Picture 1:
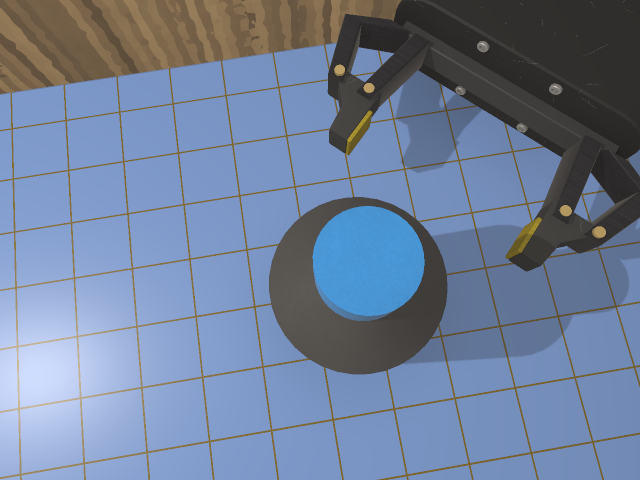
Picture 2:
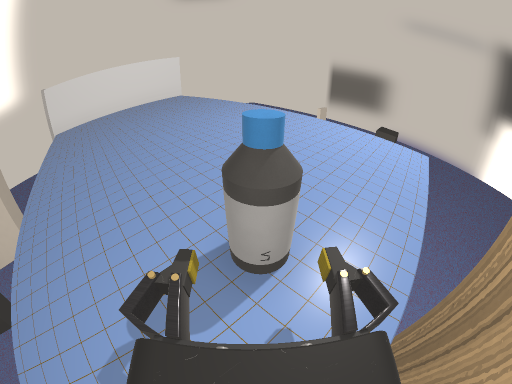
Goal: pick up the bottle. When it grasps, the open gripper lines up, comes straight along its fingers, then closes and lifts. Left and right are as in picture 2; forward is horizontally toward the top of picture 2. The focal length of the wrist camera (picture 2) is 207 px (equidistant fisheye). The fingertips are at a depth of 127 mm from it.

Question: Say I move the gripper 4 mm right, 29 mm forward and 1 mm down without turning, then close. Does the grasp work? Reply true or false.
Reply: false

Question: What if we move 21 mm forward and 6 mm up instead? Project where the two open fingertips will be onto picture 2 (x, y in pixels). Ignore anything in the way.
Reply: [201, 227] and [315, 226]

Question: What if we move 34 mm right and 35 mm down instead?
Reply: [249, 285] and [347, 278]
